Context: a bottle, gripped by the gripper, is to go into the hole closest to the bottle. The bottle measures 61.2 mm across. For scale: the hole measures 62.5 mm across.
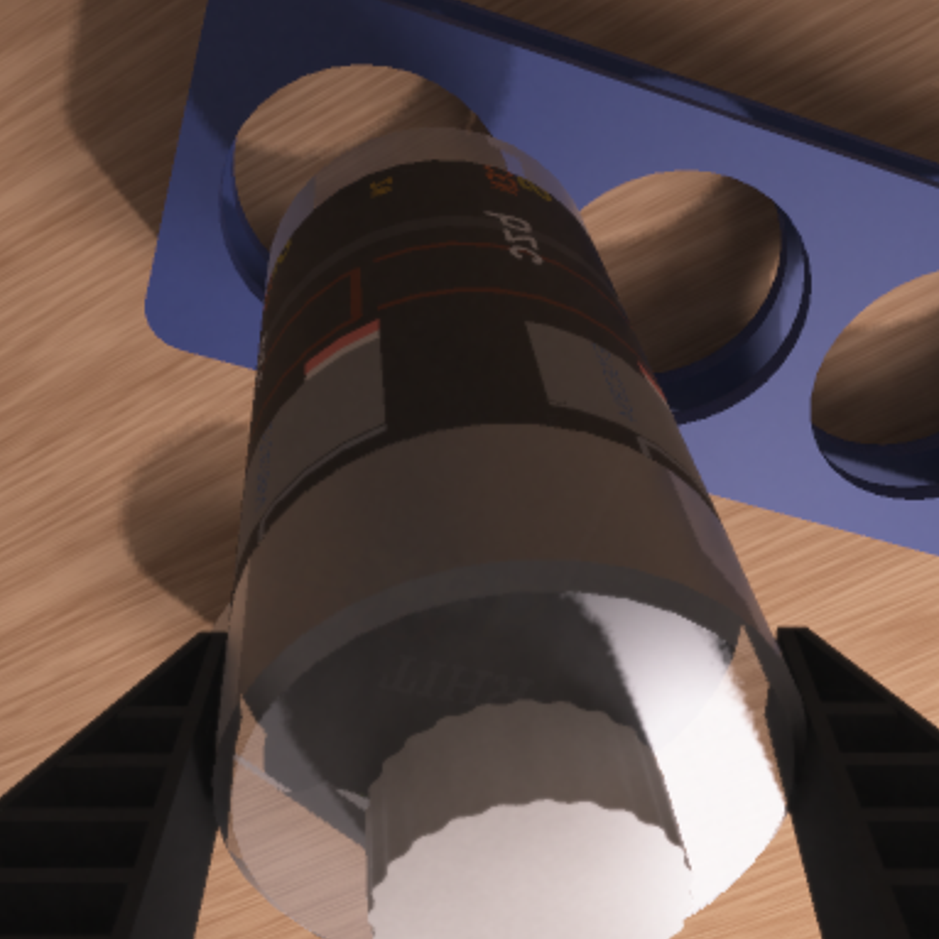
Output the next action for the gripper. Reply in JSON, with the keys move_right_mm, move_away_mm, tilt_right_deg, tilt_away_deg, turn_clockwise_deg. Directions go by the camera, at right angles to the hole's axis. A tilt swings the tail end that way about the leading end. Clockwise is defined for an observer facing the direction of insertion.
{"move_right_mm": -13.2, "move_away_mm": -0.2, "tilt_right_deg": -3, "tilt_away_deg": -1, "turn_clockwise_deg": 0}
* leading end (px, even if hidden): (430, 284)
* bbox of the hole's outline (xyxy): [219, 65, 513, 346]
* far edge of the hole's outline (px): (365, 346)
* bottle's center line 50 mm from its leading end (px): (453, 423)
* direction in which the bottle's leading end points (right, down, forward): [-0.07, -0.56, 0.83]
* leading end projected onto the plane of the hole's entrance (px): (428, 218)
